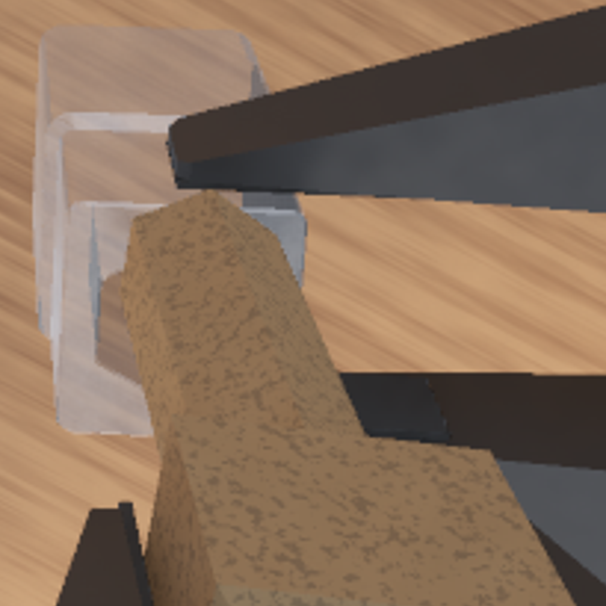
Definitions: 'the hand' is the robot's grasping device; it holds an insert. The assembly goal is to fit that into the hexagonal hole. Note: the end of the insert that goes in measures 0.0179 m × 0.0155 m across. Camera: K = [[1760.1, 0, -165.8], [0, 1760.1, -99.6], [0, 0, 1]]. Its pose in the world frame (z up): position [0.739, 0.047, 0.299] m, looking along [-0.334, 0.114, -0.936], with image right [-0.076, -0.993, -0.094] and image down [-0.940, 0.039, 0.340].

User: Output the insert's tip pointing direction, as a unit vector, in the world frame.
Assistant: [-0.06, 0.06, -1.00]

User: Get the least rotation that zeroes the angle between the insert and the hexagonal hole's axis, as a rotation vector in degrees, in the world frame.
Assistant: [-3, 0, 0]

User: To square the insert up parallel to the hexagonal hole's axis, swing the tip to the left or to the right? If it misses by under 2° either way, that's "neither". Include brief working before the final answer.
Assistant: Tip at (197, 263)
50 mm back along its center line: (298, 561)
If it were straight, that would be at (267, 560)
The difference has a component of 30.2 px to the right
At about 12.6 px/mm, that's 30.2 / 12.6 = 2.4 mm
Its rear end leans asin(2.4 / 50) = 3° that way, so its tip points to the left
So: right

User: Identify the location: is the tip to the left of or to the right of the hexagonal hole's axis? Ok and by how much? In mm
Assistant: right, 3.4 mm

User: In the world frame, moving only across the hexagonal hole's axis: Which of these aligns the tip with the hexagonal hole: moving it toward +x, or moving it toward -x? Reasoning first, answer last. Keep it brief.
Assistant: Move to the right ≈ -3.4 mm, along [0.17, -0.98, -0.02]
Move further from the camera ≈ 11.1 mm, along [-0.98, -0.17, 0.06]
x: -3.4 × 0.17 + 11.1 × -0.98 = -11.5 mm
So: -x

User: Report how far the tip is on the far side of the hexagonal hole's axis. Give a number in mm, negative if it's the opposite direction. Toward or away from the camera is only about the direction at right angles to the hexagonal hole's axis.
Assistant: -11.1

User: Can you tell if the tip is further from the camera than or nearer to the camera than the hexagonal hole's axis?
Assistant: nearer

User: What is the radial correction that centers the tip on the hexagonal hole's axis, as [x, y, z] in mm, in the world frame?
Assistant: [-11.5, 1.4, 0.7]

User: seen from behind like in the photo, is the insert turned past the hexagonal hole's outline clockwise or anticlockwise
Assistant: clockwise

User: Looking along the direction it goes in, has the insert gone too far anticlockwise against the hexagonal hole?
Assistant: No

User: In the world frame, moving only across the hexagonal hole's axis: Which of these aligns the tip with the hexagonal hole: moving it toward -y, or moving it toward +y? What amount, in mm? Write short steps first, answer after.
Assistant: Move to the right ≈ -3.4 mm, along [0.17, -0.98, -0.02]
Move further from the camera ≈ 11.1 mm, along [-0.98, -0.17, 0.06]
y: -3.4 × -0.98 + 11.1 × -0.17 = 1.4 mm
So: +y, 1.4 mm

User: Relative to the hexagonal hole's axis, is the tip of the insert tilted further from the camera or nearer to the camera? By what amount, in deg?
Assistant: nearer, 1°
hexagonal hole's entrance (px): (179, 325)
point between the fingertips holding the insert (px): (295, 566)
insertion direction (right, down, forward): [0.08, -0.28, 0.96]
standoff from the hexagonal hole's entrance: 7.0 mm
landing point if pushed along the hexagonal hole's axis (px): (190, 233)
